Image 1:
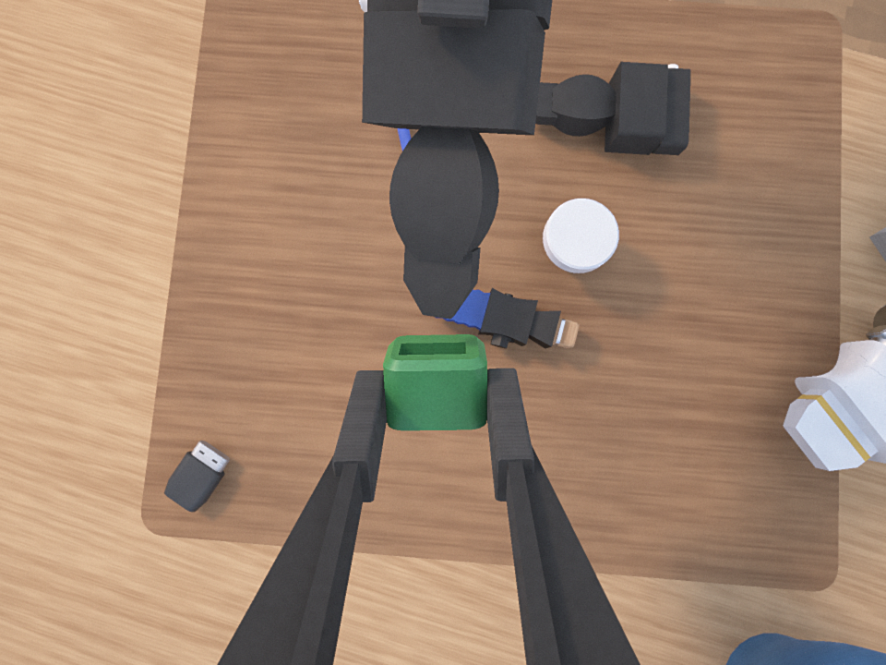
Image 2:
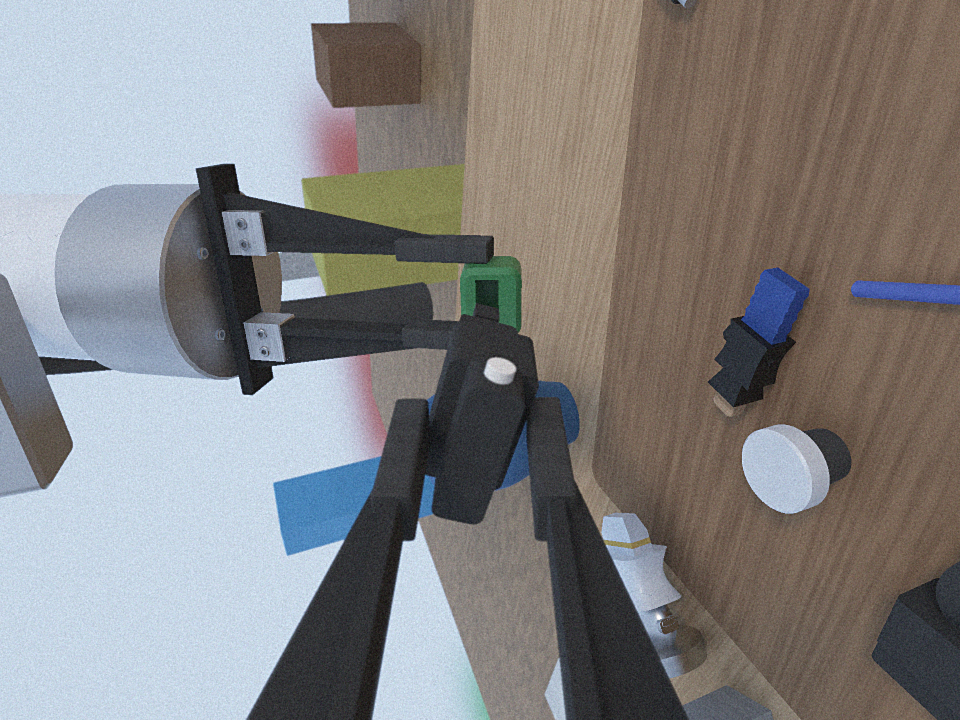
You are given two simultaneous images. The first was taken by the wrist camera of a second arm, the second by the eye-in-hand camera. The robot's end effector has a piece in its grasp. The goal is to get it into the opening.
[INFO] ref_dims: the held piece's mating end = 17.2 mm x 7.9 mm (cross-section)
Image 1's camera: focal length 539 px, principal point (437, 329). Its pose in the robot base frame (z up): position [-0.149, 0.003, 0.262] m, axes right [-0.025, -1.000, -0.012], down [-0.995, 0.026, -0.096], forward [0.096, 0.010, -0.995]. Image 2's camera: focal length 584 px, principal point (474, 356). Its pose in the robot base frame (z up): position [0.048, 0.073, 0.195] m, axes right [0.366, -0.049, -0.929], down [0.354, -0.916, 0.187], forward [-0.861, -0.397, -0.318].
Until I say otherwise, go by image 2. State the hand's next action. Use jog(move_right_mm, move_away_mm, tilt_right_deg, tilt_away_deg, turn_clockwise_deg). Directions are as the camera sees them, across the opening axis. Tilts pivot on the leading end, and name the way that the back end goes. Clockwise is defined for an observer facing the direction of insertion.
jog(1.4, -2.1, -3, -5, -17)
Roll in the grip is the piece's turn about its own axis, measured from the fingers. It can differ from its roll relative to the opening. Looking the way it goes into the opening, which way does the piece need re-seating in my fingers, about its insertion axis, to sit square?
Counterclockwise
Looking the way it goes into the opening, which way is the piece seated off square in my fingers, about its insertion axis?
Clockwise
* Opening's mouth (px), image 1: (432, 348)
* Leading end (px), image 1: (438, 315)
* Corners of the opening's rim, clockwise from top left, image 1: (401, 343), (465, 342), (466, 353), (398, 355)
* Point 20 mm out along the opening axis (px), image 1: (430, 275)
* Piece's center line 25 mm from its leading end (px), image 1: (444, 216)
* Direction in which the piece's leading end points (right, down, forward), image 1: [-0.06, 0.95, 0.31]
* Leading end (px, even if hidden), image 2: (481, 317)
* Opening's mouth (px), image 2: (487, 303)
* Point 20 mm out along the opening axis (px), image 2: (484, 322)
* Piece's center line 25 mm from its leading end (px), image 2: (479, 350)
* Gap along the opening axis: 9.8 mm
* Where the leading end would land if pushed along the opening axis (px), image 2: (482, 308)
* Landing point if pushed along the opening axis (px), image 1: (439, 350)
